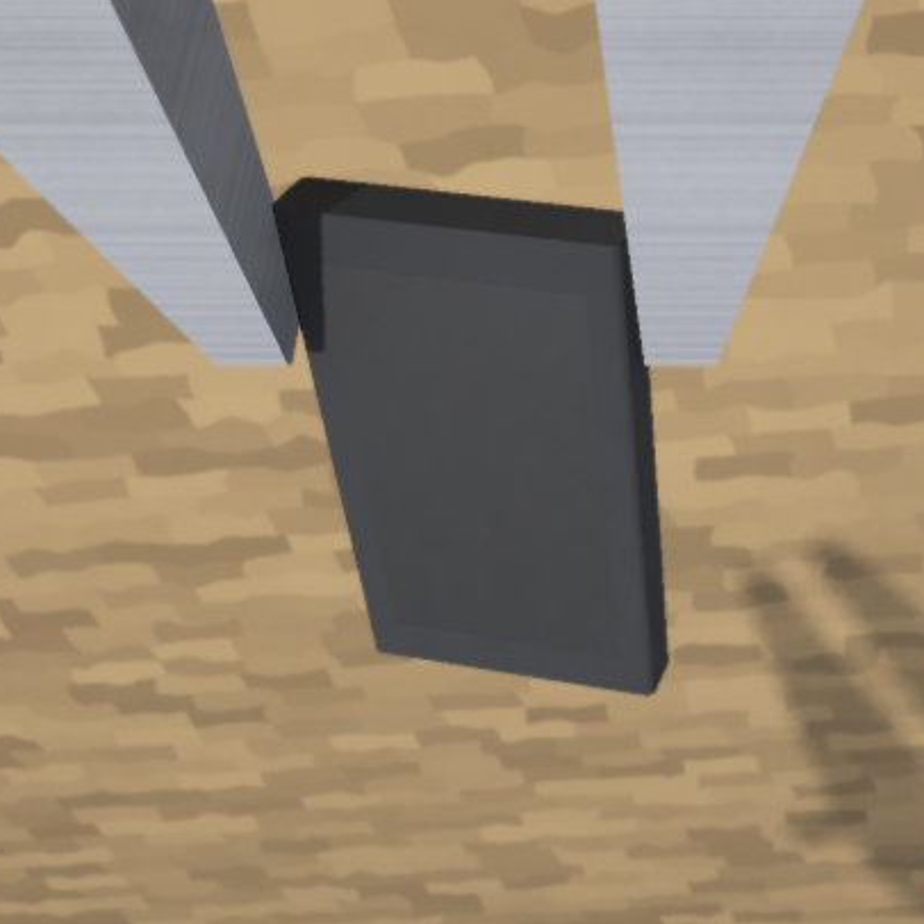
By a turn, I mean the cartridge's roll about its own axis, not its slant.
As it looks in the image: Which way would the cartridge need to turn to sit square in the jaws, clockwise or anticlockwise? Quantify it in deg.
13.6 degrees anticlockwise
